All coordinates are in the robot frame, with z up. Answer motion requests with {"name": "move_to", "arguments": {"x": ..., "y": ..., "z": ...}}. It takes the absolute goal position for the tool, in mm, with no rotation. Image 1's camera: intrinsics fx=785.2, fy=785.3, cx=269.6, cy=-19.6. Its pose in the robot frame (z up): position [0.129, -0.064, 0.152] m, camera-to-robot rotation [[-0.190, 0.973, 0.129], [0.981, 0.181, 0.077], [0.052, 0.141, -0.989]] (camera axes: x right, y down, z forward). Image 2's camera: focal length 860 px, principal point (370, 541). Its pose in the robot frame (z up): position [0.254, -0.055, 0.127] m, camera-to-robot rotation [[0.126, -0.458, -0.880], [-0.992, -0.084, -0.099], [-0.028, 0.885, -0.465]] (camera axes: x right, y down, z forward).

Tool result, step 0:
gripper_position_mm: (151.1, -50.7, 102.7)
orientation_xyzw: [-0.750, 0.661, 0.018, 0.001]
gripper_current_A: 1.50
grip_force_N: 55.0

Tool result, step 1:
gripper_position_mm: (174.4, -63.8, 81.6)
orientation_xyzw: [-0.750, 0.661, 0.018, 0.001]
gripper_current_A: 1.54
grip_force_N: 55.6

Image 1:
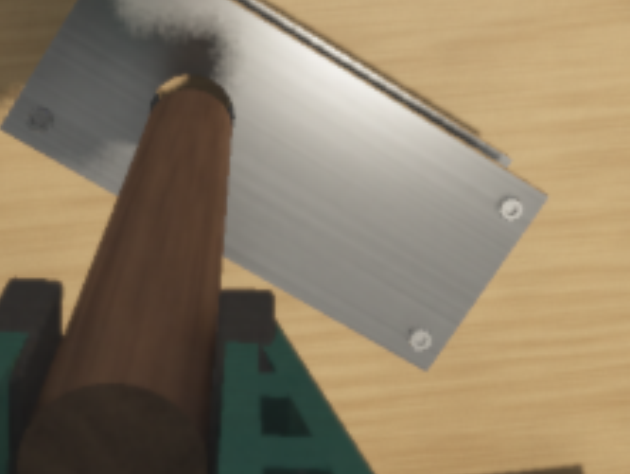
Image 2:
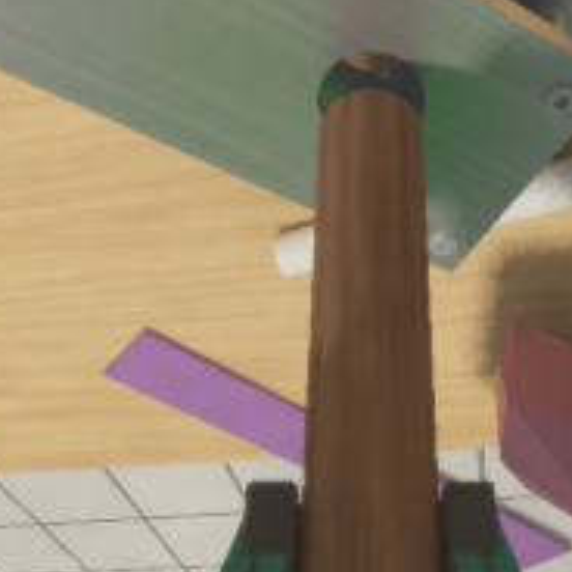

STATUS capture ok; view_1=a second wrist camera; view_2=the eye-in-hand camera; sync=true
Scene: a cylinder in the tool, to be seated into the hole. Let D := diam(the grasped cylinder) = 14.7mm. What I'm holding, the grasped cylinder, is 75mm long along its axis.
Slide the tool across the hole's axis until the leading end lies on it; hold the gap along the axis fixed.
{"name": "move_to", "arguments": {"x": 174.4, "y": -63.8, "z": 81.6}}
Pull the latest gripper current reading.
1.54 A
